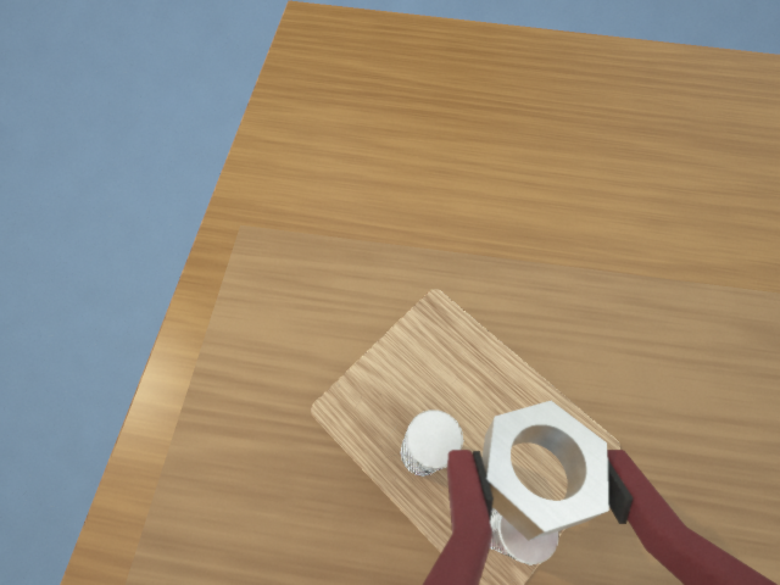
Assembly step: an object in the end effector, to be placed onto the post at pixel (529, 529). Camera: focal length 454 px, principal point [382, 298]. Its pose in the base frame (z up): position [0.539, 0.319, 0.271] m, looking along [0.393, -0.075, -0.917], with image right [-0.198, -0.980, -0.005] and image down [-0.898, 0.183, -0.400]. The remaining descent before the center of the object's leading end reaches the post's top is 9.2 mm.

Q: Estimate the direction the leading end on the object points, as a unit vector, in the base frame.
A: [-0.20, 0.03, -0.98]
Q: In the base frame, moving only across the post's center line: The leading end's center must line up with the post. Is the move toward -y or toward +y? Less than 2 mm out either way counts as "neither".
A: +y
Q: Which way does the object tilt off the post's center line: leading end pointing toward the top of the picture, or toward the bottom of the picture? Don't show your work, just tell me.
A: down
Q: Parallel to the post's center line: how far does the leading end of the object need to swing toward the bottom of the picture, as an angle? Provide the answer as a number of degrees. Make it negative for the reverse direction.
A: -12
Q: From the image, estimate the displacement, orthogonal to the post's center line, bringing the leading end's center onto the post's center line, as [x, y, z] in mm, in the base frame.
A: [-15.0, 3.5, 0.0]
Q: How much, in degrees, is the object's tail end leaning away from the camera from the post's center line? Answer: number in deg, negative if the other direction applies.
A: -1
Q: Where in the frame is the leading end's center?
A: [532, 476]
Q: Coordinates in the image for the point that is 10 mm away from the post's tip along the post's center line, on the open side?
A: [538, 531]
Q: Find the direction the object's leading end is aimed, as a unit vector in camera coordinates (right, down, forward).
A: [0.01, 0.58, 0.82]
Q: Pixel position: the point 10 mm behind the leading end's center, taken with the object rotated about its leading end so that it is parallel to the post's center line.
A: [542, 475]
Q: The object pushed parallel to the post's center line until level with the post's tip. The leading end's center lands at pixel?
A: [524, 477]
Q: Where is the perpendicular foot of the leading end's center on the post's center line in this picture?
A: [538, 531]
